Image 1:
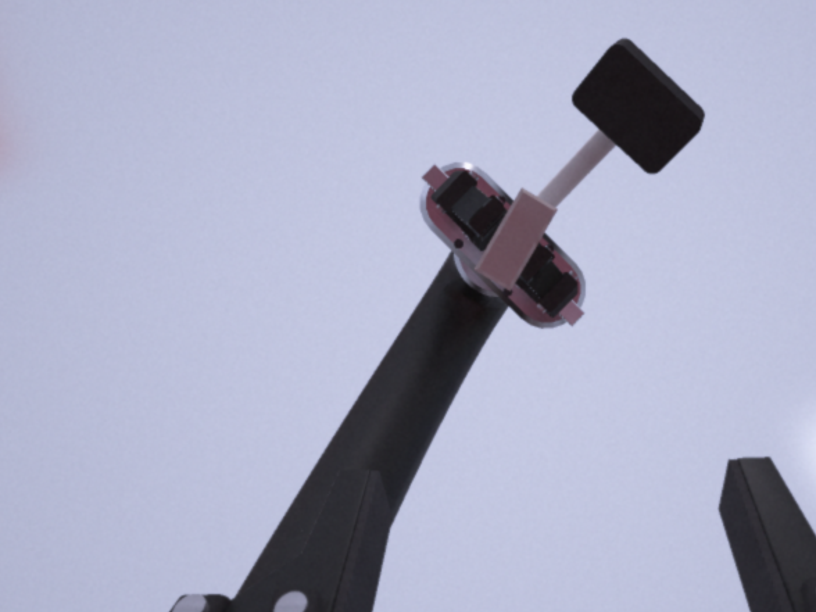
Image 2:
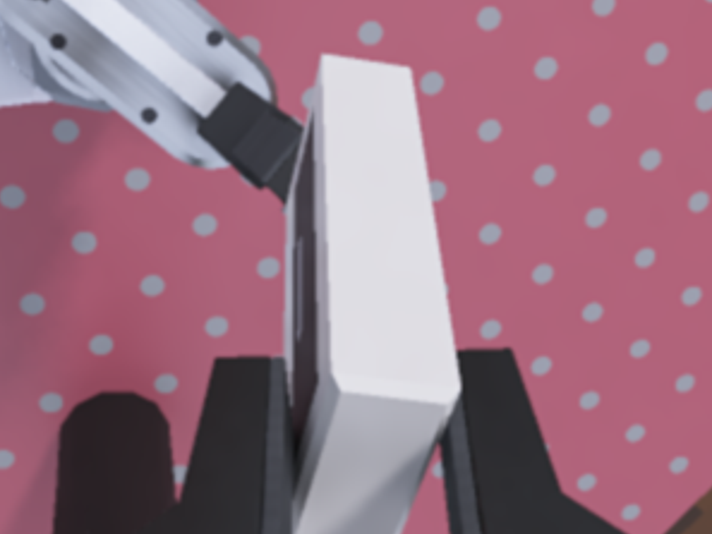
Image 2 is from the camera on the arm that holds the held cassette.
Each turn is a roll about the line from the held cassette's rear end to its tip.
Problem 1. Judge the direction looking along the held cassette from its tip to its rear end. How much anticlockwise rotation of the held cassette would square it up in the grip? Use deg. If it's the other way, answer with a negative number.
-14

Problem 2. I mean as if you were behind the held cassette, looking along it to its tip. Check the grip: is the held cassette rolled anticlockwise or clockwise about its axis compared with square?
clockwise

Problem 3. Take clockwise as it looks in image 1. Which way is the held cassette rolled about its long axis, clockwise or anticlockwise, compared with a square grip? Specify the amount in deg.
14° anticlockwise

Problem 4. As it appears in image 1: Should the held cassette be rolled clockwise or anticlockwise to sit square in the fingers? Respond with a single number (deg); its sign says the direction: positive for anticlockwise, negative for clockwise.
-14
